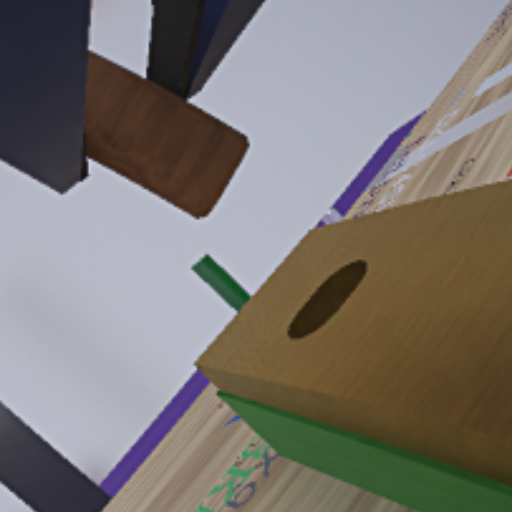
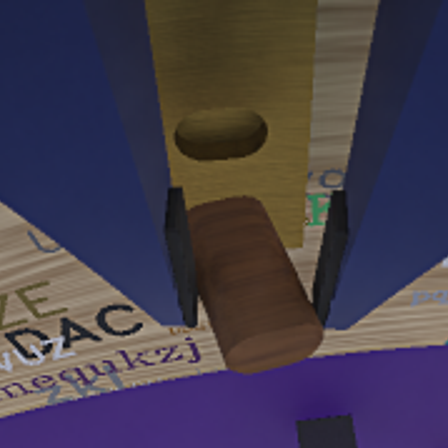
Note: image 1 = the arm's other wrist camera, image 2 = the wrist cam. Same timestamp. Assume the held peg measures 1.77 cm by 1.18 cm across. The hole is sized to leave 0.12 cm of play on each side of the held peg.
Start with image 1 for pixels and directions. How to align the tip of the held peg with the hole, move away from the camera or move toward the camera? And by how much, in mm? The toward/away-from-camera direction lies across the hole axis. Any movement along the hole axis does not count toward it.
Toward, 3.5 mm
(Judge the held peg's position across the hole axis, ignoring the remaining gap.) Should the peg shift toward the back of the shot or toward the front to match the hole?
Toward the front
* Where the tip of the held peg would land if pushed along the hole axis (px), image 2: [209, 145]
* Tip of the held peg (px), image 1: [228, 180]
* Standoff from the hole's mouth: 26.8 mm
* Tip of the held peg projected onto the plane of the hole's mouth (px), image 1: [328, 288]
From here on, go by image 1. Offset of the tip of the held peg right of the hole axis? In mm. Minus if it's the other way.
1.5
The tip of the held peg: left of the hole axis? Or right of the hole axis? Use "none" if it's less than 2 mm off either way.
none
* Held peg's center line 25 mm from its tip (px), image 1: [102, 109]
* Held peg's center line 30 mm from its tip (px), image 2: [270, 337]
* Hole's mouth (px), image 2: [221, 135]
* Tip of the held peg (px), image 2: [218, 216]
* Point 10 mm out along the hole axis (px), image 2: [224, 158]
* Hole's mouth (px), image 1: [327, 298]
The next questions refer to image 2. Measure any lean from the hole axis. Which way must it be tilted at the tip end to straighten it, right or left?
right
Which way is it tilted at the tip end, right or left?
left
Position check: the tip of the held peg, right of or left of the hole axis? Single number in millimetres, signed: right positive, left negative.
-2.9
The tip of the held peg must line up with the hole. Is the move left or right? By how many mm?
Right, 2.9 mm
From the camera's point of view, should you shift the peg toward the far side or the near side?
The near side
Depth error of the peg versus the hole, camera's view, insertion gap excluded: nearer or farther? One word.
farther
